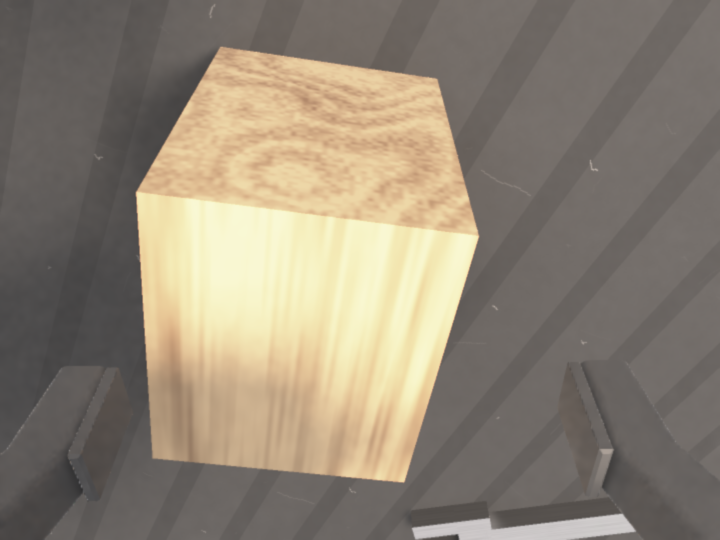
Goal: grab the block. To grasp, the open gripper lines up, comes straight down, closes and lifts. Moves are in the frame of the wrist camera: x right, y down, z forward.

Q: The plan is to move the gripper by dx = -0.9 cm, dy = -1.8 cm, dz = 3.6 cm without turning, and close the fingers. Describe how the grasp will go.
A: It's held firmly, and lifts cleanly.
